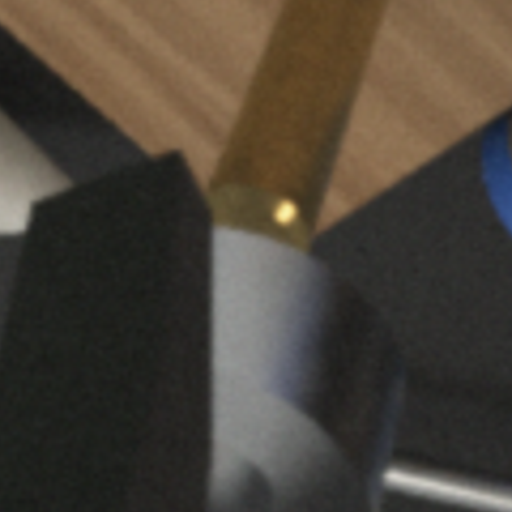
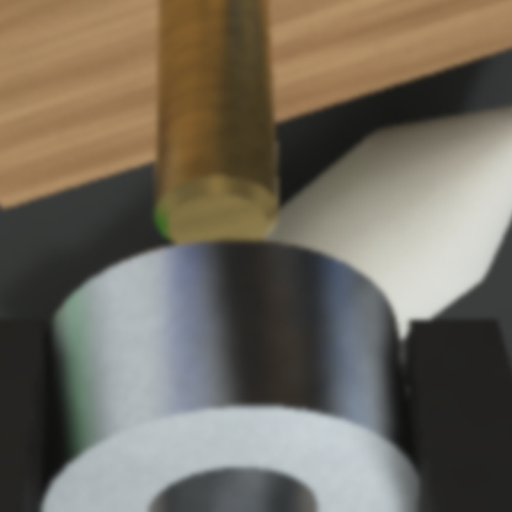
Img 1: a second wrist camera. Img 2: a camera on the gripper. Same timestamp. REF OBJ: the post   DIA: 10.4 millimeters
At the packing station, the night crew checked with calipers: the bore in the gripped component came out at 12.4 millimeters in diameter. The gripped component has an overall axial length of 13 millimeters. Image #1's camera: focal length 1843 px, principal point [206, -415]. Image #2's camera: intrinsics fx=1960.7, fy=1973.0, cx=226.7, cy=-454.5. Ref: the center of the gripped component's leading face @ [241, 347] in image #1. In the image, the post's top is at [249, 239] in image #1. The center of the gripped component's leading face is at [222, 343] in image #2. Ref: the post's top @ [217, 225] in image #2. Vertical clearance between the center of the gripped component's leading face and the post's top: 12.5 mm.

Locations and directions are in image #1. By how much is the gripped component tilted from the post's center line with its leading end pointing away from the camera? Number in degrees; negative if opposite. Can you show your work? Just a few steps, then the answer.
Leading end at [241, 347]
10 mm back along its center line: [209, 451]
If it were straight, that would be at [207, 447]
The difference has a component of 2.8 px away from the camera
At about 8.47 px/mm, that's 2.8 / 8.47 = 0.3 mm
Its back end leans asin(0.3 / 10) = 2° that way, so its leading end points towards the camera
So: -2
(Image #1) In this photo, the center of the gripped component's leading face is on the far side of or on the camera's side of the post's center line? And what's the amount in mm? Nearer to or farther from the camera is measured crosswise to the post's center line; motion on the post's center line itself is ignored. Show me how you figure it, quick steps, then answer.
Image #1: leading end at [241, 347], post at [249, 239]
Image #2: leading end at [222, 343], post at [217, 225]
Let g be the gap along the axis, d the offset away from image #1's camera, and s the offset to the right in image #1
s ≈ 2.4 mm
In image #1 it looks 8.1 mm out along the axis: 0.73 g + 0.68 d - 0.01 s = 8.1
In image #2 it looks 0.2 mm across the axis (right is positive): 0.79 d + 0.62 s = 0.2
Solving: g = 12.6 mm, d = -1.6 mm
So: camera's side, 1.6 mm
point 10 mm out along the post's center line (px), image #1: [218, 325]
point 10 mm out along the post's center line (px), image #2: [218, 335]
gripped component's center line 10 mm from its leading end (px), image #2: [229, 469]
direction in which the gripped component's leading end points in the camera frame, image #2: [-0.06, -0.59, 0.81]
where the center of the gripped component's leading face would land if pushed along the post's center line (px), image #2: [219, 204]
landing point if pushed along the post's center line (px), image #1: [279, 237]
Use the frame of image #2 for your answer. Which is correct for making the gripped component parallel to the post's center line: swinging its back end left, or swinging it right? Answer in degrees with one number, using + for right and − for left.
-2
